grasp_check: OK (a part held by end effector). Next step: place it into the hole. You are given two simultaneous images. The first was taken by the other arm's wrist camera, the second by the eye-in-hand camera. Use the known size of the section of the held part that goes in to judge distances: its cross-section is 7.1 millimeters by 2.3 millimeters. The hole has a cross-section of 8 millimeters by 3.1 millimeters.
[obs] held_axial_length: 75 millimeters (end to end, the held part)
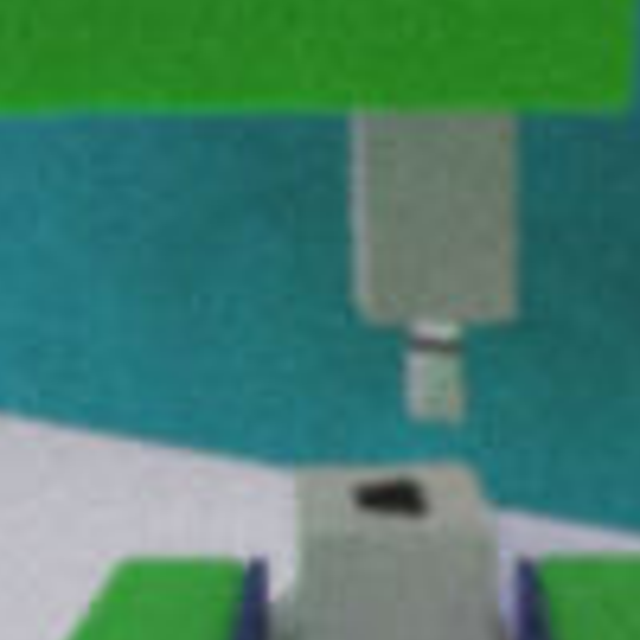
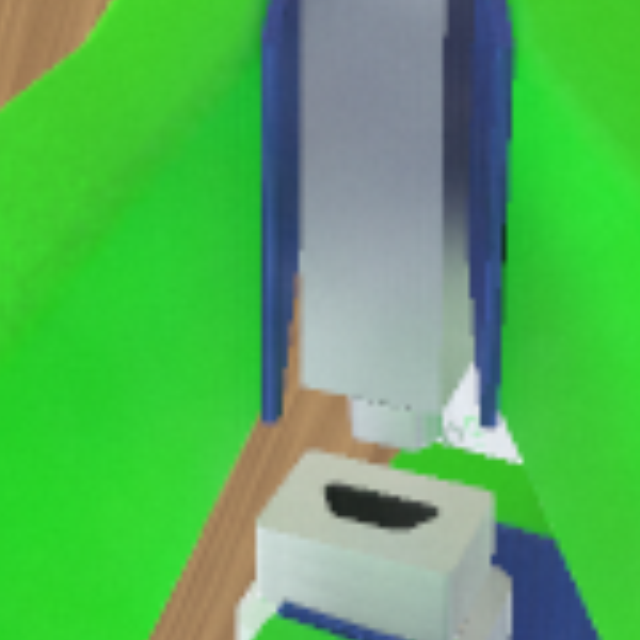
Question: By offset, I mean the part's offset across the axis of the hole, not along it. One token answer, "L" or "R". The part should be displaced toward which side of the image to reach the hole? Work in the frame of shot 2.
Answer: L
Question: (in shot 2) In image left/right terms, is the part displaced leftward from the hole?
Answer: No
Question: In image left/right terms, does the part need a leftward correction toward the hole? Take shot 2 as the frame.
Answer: Yes
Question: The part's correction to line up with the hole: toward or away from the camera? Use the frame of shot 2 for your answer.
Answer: Toward
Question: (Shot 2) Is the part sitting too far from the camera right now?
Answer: Yes
